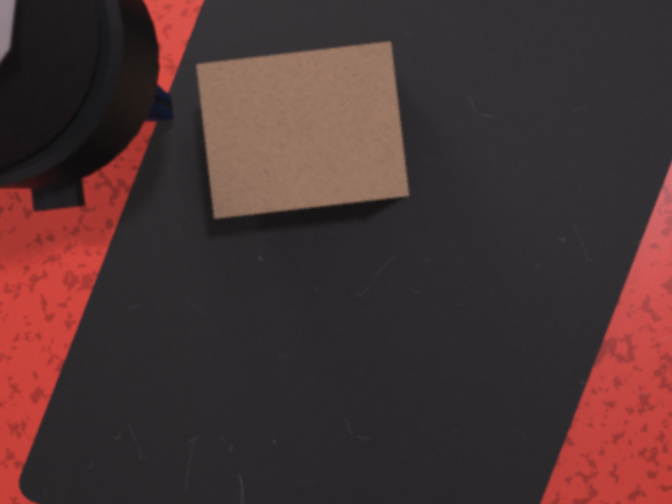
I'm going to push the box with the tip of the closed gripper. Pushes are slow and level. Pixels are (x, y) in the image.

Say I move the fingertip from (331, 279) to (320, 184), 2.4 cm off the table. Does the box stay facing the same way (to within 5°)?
Yes
